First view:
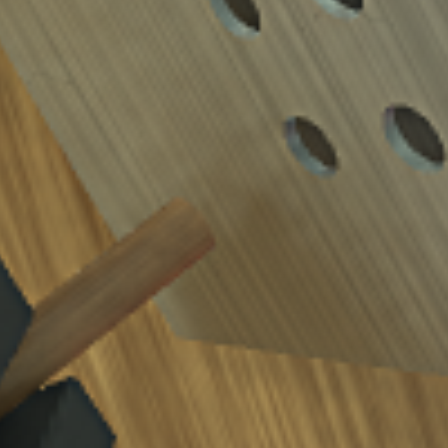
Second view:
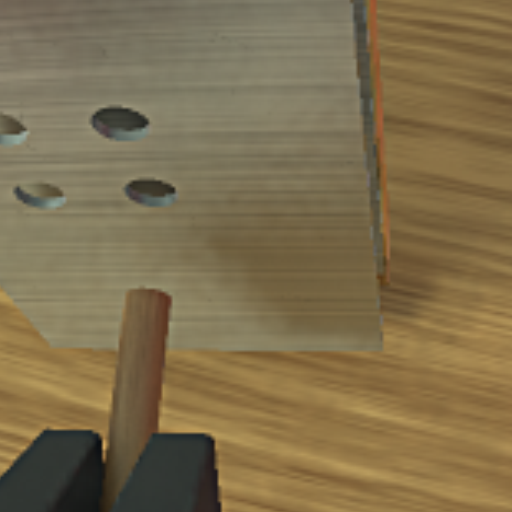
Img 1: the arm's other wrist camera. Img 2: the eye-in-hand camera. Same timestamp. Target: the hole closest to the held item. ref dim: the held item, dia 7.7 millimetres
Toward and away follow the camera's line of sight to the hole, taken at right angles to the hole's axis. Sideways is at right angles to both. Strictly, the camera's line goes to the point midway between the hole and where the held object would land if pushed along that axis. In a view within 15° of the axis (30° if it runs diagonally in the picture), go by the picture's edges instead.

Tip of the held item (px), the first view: (192, 224)
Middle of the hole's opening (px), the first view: (310, 147)
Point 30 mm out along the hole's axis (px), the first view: (129, 291)
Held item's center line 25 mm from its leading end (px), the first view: (33, 348)
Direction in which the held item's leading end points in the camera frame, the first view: [0.66, -0.52, 0.55]
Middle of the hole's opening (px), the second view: (151, 193)
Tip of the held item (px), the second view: (148, 297)
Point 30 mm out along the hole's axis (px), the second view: (128, 364)
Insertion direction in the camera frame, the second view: [0.00, -0.90, 0.44]
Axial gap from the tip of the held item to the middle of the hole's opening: 16.4 mm
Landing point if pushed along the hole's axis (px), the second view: (160, 209)
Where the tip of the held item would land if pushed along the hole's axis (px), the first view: (286, 150)
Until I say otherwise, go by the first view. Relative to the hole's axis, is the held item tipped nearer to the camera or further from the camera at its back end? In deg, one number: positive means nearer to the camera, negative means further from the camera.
0
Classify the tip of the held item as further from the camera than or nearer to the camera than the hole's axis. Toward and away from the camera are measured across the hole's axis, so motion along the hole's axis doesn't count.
Further
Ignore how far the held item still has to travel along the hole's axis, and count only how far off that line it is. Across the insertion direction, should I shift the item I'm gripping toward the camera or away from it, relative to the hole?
I should shift it toward the camera.
